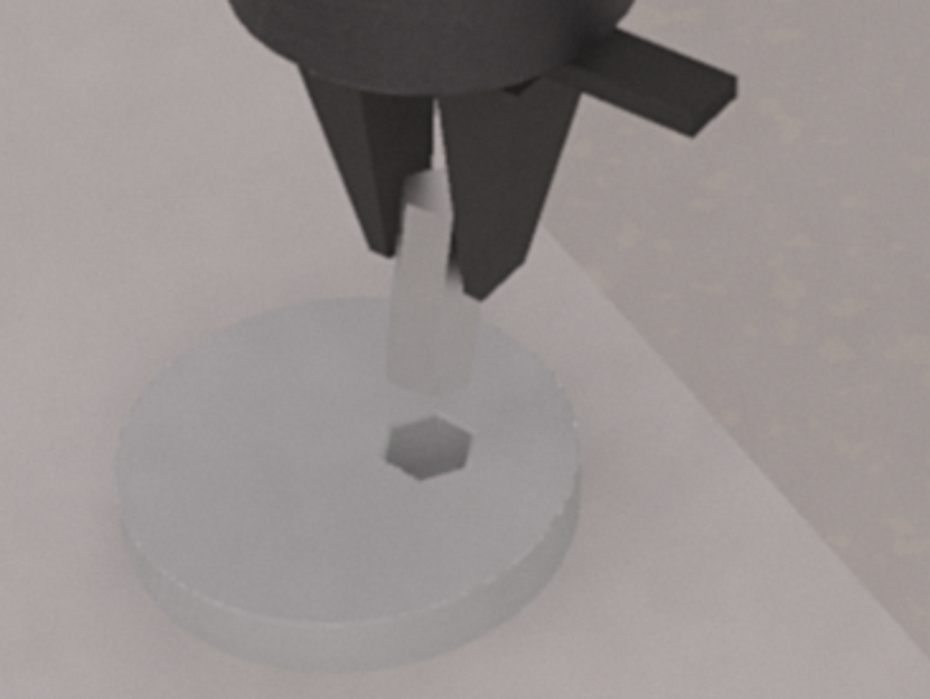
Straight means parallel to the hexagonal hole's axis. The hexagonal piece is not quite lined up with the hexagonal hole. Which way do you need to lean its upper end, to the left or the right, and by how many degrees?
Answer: To the left, 10°

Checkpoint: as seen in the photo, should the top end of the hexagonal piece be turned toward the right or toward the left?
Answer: left

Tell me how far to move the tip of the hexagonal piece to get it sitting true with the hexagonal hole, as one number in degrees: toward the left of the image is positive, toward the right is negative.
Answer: -10°

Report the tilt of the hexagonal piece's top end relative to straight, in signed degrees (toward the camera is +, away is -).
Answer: -7°

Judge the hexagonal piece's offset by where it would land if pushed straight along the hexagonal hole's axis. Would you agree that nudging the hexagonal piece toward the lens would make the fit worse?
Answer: Yes

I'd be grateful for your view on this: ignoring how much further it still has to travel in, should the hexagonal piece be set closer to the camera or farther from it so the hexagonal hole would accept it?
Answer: farther

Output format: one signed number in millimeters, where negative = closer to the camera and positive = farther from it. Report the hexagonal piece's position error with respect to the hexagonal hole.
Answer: -1.5

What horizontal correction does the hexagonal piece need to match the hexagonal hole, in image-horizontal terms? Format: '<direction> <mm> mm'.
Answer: left 1.1 mm

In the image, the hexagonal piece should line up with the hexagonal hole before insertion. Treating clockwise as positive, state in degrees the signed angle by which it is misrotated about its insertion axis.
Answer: -13°

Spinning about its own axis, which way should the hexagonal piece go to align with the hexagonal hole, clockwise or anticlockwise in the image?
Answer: It should go clockwise.
